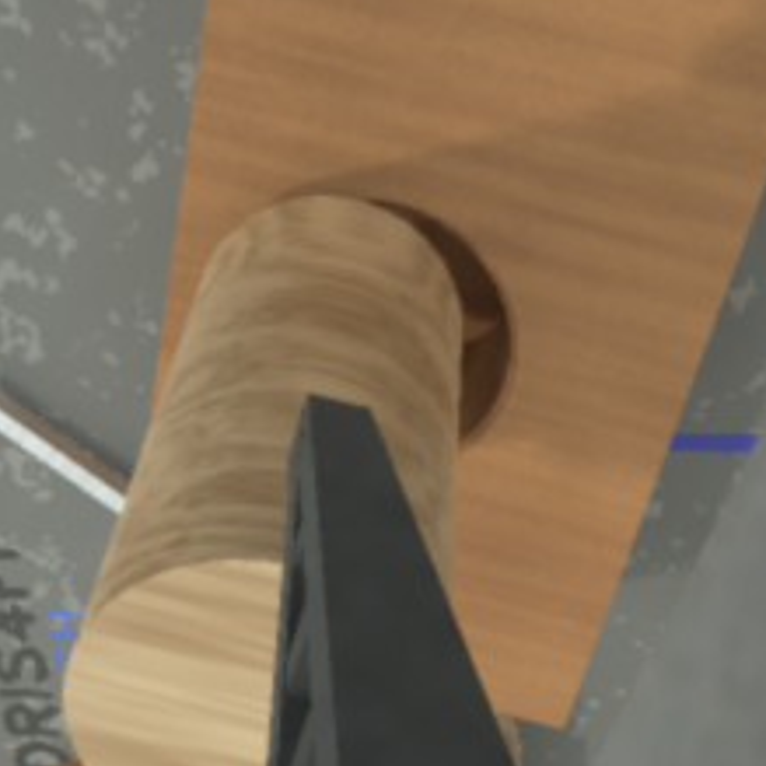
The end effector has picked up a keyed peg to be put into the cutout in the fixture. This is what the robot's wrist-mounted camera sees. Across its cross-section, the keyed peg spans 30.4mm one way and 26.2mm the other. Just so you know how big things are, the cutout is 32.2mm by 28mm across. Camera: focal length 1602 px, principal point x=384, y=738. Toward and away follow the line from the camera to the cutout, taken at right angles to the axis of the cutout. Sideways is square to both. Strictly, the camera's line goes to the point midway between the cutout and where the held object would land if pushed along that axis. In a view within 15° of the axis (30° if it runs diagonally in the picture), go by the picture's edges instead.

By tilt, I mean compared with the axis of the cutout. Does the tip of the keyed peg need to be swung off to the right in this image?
Yes.

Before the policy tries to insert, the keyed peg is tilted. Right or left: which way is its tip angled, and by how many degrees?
Left, 6 degrees

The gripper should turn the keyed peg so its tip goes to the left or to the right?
So the tip goes to the right.

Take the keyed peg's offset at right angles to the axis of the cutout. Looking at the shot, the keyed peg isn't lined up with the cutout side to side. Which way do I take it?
Right

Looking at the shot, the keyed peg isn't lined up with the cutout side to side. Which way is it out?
Left

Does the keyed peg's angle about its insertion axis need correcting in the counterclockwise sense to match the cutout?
Yes.

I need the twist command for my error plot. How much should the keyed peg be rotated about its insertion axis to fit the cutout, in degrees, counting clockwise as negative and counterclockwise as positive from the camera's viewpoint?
4°

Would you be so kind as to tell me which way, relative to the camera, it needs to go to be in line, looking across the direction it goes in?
Away from the camera

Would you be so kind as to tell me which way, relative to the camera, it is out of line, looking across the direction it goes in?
Toward the camera
